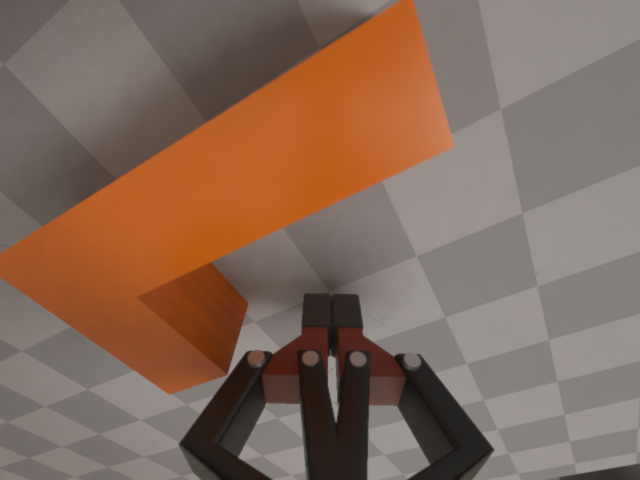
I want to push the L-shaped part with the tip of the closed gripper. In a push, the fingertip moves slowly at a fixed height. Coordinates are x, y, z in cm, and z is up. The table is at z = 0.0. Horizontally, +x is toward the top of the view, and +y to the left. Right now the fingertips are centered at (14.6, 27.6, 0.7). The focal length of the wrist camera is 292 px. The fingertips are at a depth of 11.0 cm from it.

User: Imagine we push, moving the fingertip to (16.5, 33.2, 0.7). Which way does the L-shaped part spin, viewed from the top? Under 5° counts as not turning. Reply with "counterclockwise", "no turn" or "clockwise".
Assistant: clockwise

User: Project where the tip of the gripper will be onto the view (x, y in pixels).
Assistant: (168, 269)

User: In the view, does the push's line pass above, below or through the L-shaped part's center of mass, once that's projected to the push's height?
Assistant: Below it
